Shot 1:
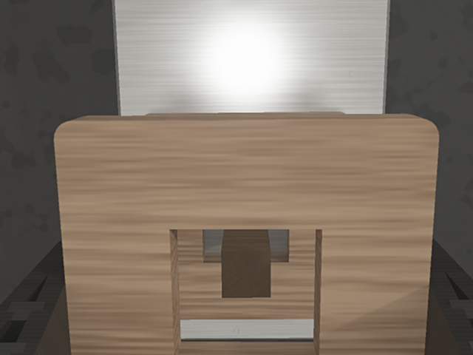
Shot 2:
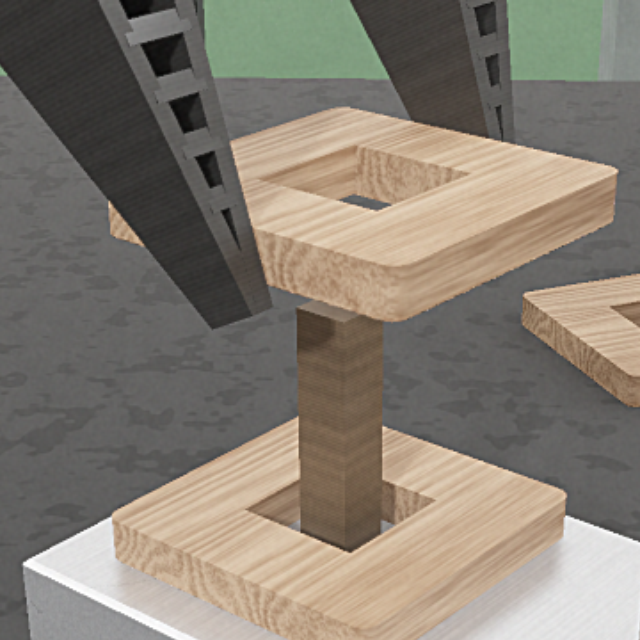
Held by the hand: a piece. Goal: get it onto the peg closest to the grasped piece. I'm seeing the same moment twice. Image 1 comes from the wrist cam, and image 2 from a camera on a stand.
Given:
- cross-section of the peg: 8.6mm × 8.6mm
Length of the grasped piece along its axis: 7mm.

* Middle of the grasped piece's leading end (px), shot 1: (246, 279)
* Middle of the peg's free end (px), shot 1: (246, 274)
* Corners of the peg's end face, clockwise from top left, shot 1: (221, 251), (270, 251), (270, 297), (221, 297)
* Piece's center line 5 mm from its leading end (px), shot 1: (246, 294)
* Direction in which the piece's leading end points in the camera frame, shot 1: [0.02, -0.20, 0.98]
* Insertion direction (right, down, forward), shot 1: [0.01, -0.21, 0.98]
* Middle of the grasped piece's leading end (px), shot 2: (364, 227)
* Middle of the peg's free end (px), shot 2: (339, 305)
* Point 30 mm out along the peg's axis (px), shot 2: (338, 91)
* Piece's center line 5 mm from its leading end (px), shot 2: (364, 191)
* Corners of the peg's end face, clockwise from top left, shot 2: (296, 307), (335, 289), (383, 303), (344, 322)
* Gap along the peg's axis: 12.4 mm
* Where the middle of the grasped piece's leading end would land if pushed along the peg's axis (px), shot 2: (364, 313)
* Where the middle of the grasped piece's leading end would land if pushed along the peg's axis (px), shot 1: (246, 251)
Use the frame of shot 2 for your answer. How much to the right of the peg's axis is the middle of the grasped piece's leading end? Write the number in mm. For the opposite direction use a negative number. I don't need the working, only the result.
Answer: 3.3
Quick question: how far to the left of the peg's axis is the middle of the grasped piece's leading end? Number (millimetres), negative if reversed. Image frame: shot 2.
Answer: -3.3
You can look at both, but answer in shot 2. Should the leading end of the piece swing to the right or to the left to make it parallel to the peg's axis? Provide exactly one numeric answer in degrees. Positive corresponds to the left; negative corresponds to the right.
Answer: -1
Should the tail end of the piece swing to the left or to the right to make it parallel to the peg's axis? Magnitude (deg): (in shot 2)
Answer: 1 degree left
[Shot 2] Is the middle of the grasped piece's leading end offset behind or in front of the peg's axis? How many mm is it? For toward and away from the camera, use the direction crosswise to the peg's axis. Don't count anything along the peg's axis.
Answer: 2.8 mm in front
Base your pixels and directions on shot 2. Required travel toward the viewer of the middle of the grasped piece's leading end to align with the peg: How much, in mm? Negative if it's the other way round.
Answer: -2.8
